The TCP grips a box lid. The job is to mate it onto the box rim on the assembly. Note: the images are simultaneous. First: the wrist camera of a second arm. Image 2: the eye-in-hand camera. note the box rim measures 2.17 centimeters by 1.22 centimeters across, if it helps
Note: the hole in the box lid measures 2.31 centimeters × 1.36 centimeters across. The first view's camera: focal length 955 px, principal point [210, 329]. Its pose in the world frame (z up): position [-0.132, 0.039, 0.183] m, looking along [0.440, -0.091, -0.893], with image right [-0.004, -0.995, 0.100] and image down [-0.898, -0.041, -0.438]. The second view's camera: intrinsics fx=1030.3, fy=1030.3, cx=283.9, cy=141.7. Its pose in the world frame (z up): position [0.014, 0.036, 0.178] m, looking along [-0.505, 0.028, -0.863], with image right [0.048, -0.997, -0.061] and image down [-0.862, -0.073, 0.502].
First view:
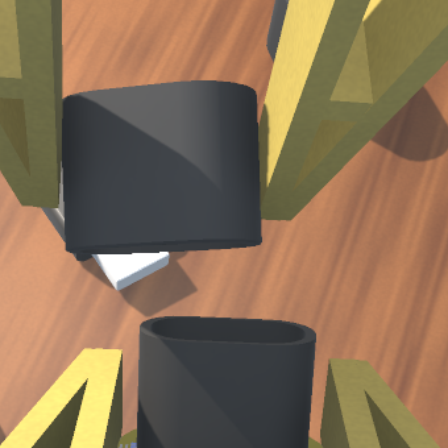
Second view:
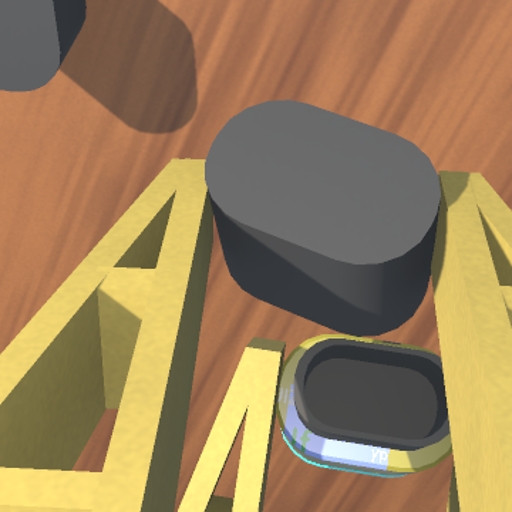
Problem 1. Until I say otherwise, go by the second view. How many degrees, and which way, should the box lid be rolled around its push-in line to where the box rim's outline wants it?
15.8° counterclockwise.
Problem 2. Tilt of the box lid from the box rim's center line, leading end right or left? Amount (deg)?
Right, 2.3 deg
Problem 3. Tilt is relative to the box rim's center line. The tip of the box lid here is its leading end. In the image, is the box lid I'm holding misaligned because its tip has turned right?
Yes
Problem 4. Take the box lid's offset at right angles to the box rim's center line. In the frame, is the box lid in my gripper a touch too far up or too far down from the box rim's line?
up
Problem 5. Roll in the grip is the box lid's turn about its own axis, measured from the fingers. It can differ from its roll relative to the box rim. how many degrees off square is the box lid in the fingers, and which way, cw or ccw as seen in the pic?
22.6° cw
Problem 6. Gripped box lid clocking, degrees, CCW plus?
-22.6°
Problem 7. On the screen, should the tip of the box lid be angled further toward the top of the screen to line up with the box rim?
Yes
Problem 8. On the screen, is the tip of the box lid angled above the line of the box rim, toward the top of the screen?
No
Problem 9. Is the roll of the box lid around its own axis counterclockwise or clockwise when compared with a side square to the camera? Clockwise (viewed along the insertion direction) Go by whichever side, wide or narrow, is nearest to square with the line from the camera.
Clockwise
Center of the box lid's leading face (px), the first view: [163, 248]
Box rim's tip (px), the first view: [228, 329]
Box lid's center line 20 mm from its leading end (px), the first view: [158, 100]
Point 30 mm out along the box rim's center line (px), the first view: [240, 77]
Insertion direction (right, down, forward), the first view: [-0.04, 0.97, 0.26]
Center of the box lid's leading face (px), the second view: [326, 258]
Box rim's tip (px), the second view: [376, 391]
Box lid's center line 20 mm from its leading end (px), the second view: [320, 178]
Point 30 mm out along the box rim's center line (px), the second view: [395, 364]
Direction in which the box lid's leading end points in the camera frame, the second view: [0.06, 0.54, 0.84]
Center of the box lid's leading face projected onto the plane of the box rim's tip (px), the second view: [325, 270]
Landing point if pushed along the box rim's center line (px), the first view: [161, 299]
